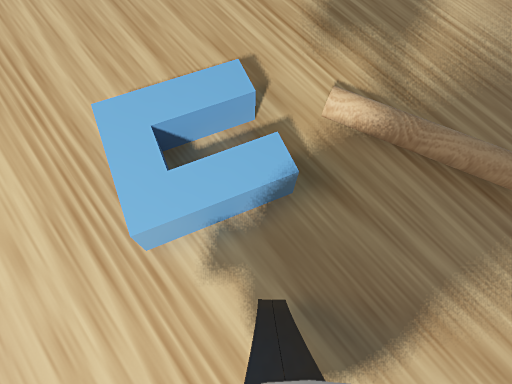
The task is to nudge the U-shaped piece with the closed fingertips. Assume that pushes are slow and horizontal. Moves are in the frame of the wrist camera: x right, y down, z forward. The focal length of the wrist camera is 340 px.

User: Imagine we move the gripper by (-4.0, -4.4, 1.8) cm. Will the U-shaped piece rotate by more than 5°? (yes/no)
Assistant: yes

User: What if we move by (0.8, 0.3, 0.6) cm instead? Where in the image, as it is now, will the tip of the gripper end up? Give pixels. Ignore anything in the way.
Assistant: (287, 306)

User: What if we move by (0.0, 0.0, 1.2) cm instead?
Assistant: (270, 296)

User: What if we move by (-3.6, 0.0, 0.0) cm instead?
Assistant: (188, 304)

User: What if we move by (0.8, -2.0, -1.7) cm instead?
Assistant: (295, 267)

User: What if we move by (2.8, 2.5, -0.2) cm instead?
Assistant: (338, 366)
